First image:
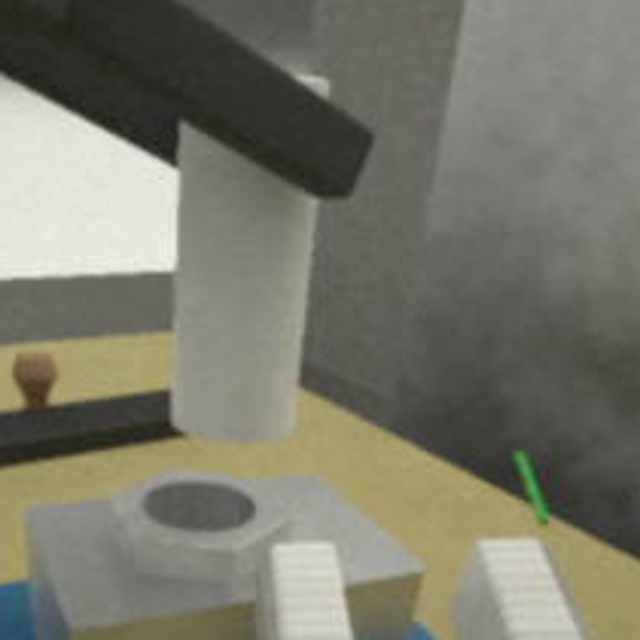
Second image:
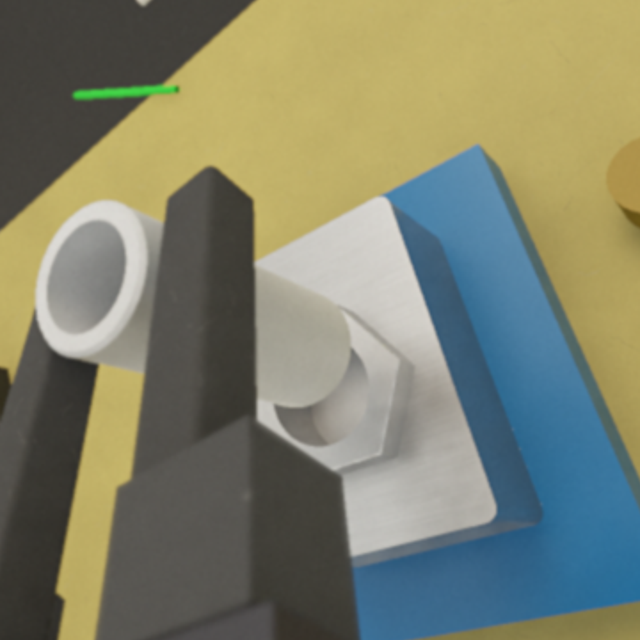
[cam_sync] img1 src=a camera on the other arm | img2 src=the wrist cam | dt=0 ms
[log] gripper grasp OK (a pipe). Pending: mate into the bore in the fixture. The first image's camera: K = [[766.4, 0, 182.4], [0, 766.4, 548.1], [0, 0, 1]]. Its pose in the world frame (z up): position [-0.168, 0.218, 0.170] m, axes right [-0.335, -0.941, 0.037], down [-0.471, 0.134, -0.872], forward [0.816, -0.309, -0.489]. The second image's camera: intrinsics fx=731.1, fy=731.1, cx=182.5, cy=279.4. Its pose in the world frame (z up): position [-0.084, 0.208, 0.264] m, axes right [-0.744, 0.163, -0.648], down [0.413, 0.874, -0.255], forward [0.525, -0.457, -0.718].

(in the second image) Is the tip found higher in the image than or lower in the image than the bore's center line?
Higher
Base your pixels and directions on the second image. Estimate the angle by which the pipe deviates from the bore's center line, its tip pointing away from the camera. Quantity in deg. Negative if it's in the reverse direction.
0
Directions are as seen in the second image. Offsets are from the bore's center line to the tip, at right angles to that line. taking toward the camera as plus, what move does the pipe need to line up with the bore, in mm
-8.4 mm
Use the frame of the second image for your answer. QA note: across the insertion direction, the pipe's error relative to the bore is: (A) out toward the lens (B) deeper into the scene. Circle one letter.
A
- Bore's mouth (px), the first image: (199, 505)
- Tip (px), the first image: (232, 421)
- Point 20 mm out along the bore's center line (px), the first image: (202, 438)
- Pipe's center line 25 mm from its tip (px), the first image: (238, 320)
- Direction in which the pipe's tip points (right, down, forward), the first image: [-0.03, 0.88, 0.48]
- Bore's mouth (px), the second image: (318, 390)
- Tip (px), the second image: (298, 348)
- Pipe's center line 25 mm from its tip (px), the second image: (241, 329)
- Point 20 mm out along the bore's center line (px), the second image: (281, 380)
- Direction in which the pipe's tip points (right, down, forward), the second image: [0.65, 0.25, 0.71]
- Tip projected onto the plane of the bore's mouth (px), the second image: (352, 367)
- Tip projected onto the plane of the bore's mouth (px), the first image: (224, 523)
